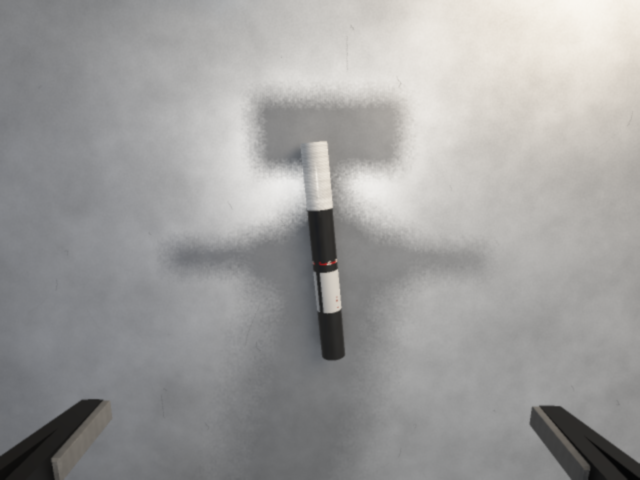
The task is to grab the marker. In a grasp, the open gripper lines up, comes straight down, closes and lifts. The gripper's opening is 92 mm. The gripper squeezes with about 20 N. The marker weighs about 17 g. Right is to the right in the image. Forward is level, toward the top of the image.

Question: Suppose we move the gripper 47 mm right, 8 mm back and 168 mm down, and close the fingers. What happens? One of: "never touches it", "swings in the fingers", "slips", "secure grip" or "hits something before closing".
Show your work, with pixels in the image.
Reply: Open fingertips: (324, 254) and (468, 256)
Their height above the table: 7 mm
Way in: a finger hits the marker at (323, 255).
Answer: hits something before closing
